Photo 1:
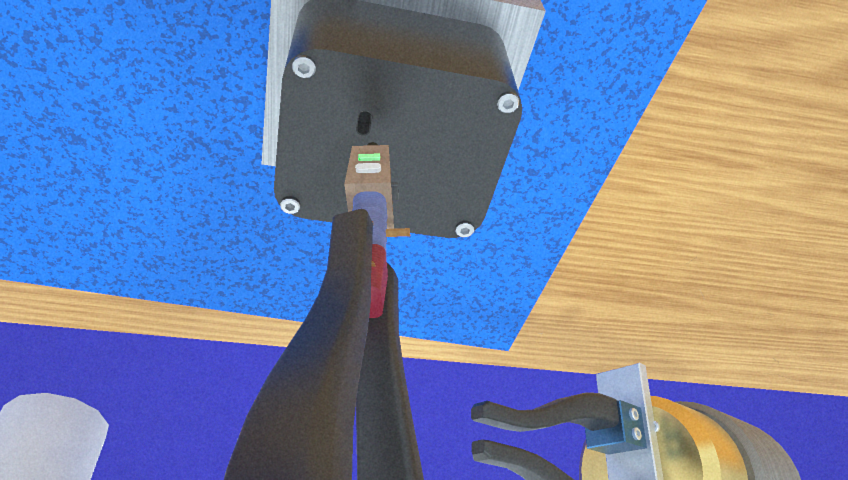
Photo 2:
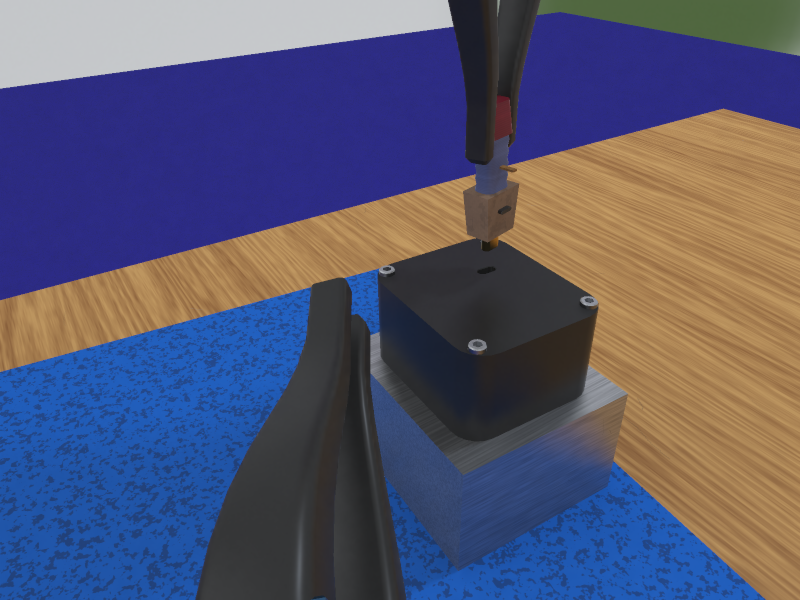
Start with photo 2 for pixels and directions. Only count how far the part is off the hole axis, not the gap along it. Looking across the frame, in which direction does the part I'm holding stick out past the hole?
To the right.

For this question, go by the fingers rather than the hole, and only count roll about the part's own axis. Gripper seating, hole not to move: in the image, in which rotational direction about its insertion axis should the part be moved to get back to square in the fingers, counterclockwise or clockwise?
Counterclockwise

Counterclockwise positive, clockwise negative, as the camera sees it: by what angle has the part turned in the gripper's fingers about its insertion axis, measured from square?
-15°

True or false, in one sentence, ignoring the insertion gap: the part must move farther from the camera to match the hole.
True, it must move farther from the camera.

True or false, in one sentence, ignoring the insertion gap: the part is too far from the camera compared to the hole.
False, it is not too far from the camera.

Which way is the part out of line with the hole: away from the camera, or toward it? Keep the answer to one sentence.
It is out of line toward the camera.

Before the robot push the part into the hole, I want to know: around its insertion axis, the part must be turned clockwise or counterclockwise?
Clockwise

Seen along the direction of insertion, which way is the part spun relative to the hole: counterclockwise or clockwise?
It's spun counterclockwise.

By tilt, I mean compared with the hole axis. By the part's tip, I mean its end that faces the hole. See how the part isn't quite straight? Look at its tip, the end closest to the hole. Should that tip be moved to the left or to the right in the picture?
Left
